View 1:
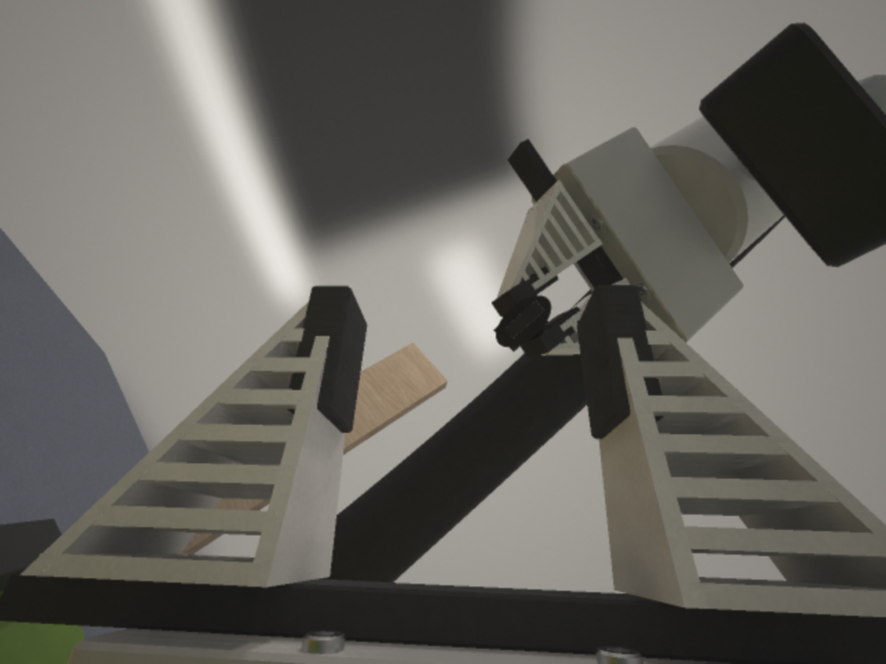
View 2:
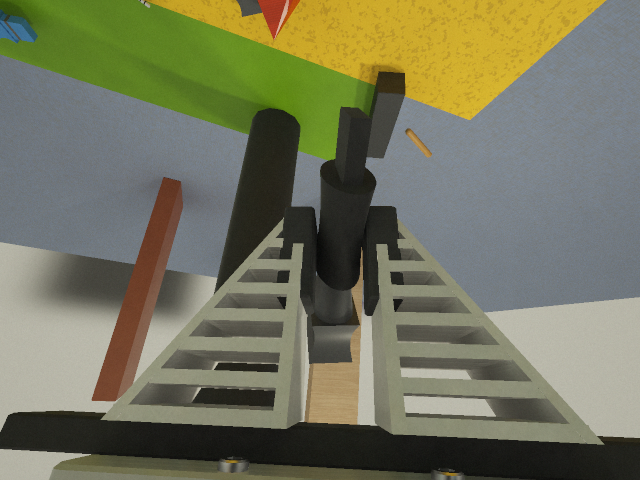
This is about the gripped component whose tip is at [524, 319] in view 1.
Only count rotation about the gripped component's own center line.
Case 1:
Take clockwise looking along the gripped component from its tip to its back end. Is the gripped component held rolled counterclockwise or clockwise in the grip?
counterclockwise
